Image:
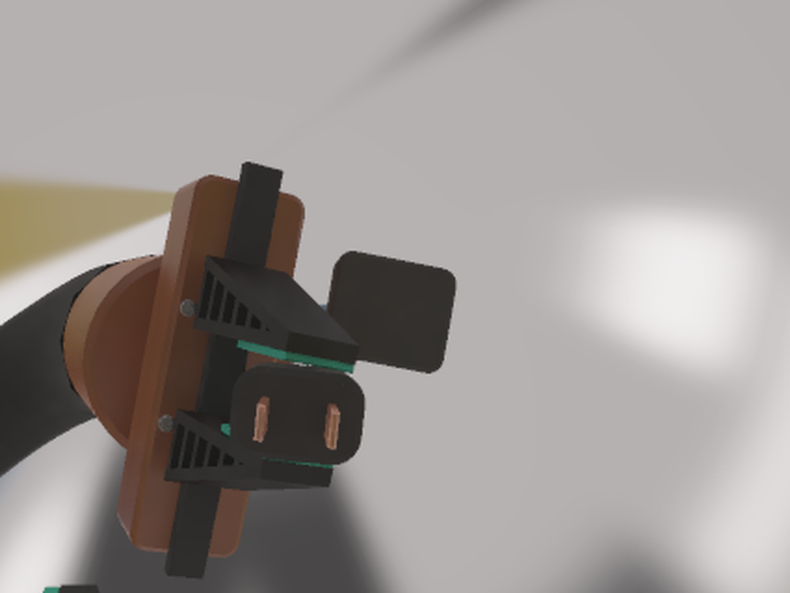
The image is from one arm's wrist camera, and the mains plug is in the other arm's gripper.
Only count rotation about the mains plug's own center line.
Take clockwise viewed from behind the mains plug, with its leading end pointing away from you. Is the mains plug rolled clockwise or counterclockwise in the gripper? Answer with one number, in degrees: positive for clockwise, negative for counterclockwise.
6
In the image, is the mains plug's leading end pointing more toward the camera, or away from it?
toward
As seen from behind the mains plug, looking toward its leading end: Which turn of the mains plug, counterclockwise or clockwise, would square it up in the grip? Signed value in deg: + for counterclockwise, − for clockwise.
6
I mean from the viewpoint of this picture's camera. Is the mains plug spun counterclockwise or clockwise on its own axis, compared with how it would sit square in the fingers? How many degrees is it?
counterclockwise, 6 degrees
